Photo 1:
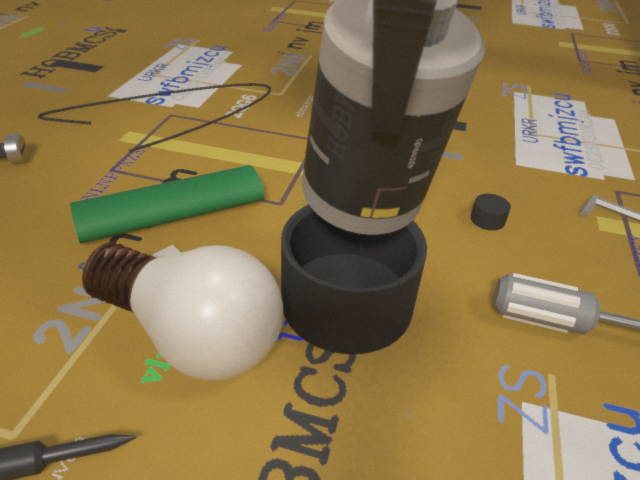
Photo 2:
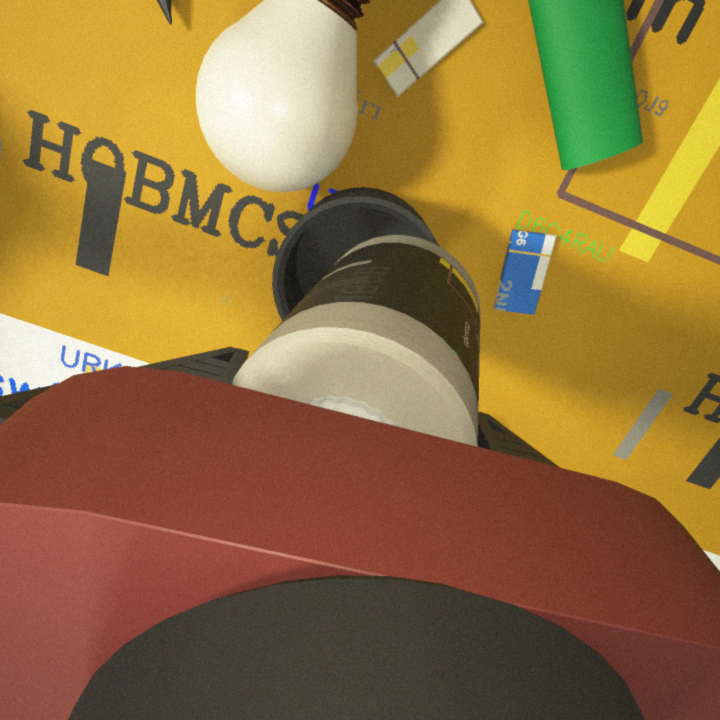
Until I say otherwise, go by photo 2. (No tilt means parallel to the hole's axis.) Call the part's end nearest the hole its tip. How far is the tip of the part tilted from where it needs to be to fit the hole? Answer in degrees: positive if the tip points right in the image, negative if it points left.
+11°
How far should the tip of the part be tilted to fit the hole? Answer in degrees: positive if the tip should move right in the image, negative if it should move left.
-11°
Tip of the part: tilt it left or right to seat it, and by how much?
Left by 11°
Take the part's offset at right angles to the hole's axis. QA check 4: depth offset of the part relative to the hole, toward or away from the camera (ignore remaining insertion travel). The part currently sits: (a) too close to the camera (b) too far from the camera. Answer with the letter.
b
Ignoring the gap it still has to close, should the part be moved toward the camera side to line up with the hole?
Yes
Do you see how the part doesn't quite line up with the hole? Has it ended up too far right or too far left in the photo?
It's ended up too far right.
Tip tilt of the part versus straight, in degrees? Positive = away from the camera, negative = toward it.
-4°
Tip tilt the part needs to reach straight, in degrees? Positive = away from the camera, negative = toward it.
+4°
